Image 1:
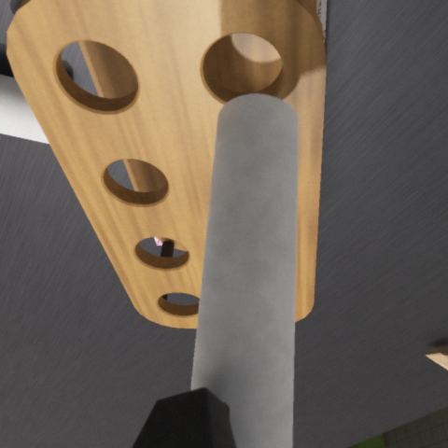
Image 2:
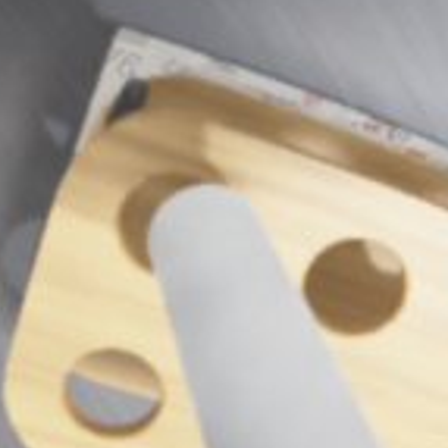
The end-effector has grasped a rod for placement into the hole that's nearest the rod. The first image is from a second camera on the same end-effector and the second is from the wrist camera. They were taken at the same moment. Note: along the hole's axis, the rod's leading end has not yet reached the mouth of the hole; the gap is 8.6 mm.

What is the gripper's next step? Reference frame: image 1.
Tilt the rod's tail end 11° closer to the camera, pivoting on its tip. Move the rod 3 mm left and 4 mm closer to the camera. Then slide it straight in.
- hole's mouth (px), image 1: [243, 73]
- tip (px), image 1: [258, 116]
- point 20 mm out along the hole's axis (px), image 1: [239, 140]
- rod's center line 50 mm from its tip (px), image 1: [243, 365]
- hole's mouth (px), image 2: [171, 226]
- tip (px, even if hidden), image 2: [203, 233]
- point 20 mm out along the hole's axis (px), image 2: [166, 271]
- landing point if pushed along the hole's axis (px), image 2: [203, 216]
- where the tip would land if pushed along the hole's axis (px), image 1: [259, 90]
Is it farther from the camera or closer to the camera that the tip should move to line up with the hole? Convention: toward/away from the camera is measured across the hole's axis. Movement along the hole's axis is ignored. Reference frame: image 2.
farther
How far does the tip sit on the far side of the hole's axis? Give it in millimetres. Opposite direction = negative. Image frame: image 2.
-2
